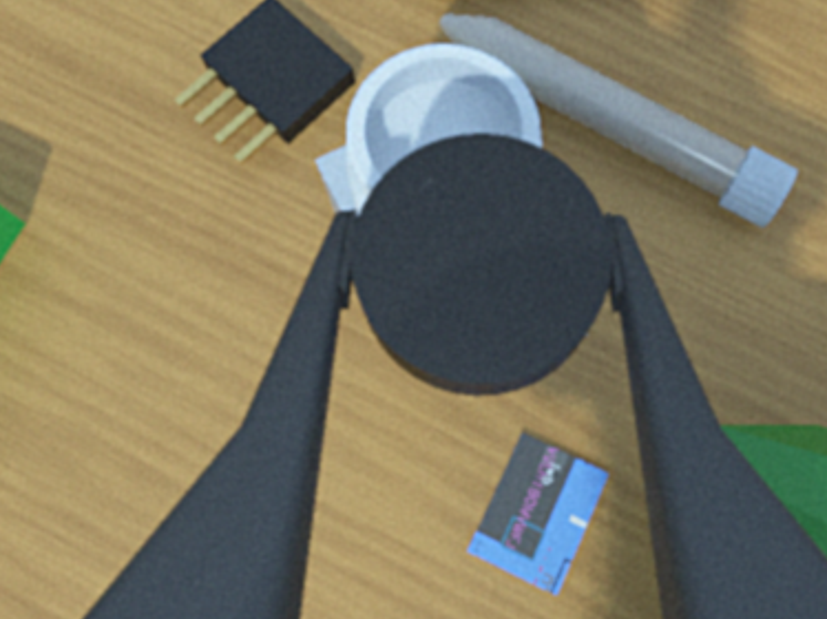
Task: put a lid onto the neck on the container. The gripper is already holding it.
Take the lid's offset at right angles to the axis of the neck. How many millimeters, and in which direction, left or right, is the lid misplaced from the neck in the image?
7 mm, right

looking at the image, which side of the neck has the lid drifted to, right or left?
right

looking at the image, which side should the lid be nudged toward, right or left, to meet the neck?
left

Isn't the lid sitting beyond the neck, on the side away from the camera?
No
